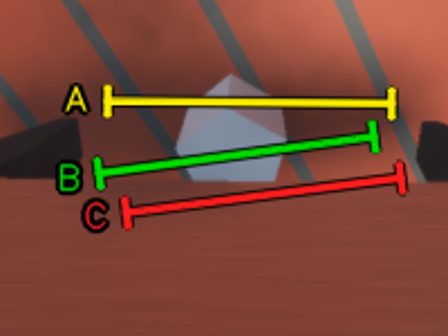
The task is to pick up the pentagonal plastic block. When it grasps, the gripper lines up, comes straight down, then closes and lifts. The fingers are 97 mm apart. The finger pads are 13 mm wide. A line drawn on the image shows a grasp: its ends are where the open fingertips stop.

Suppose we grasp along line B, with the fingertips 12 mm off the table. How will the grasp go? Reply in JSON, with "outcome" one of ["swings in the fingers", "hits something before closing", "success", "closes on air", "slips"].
{"outcome": "success"}
